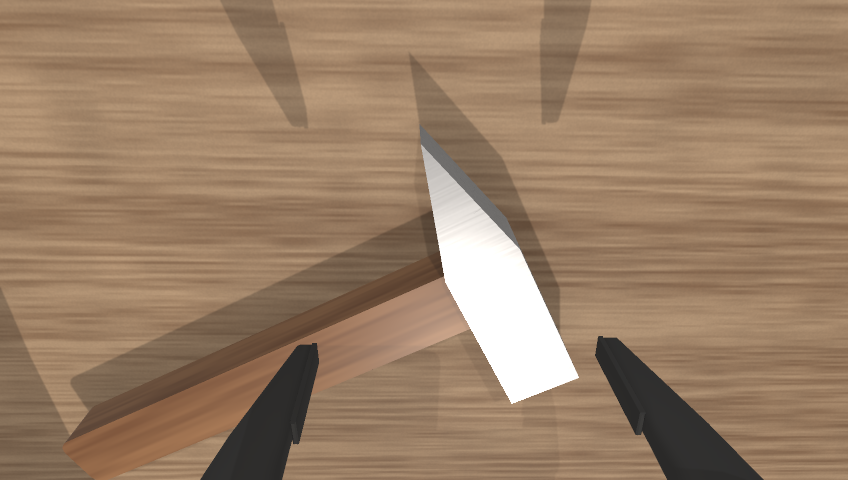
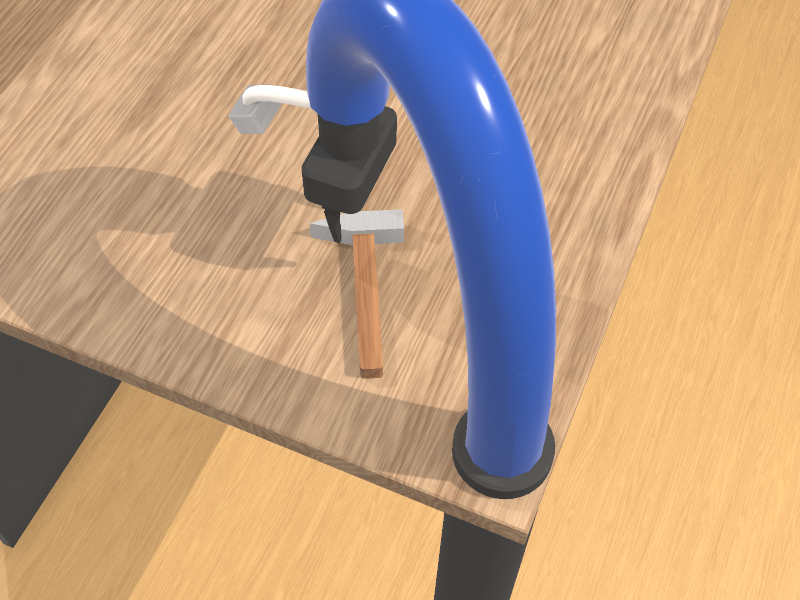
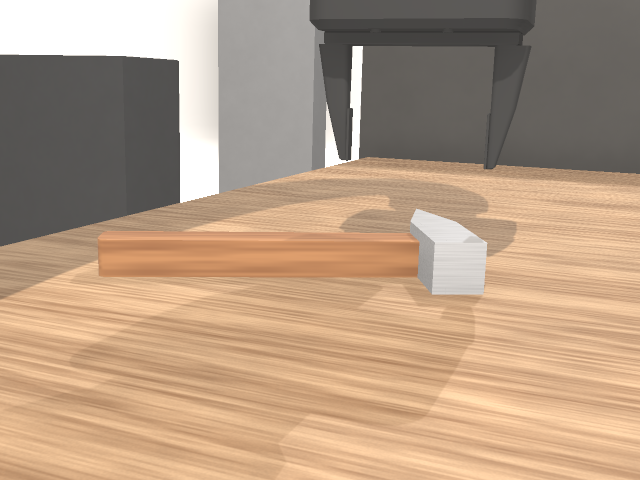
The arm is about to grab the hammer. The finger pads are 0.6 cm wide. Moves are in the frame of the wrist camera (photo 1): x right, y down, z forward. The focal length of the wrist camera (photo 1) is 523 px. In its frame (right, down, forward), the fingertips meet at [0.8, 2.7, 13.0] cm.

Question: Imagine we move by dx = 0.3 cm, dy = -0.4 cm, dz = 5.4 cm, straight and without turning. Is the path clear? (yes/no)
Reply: no

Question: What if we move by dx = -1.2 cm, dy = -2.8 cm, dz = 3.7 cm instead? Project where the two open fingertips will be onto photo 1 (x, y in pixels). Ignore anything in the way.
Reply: [303, 238] and [519, 234]

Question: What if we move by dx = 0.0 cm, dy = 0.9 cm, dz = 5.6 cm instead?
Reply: [350, 343] and [544, 338]

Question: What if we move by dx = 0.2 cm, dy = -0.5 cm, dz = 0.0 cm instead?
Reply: [325, 332] and [603, 326]

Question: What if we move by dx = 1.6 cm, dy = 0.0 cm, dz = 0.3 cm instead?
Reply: [383, 351] and [654, 344]
